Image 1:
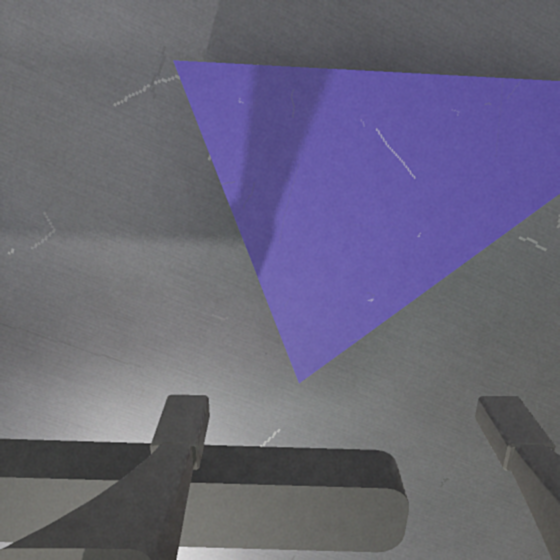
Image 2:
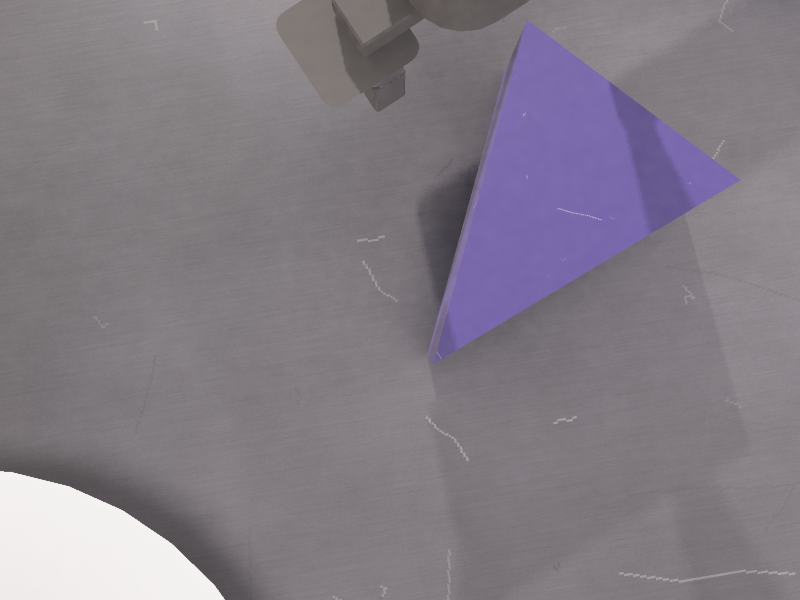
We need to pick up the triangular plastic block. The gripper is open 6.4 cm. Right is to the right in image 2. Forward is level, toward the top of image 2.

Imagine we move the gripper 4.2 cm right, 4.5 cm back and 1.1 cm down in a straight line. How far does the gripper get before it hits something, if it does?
About 3.4 cm
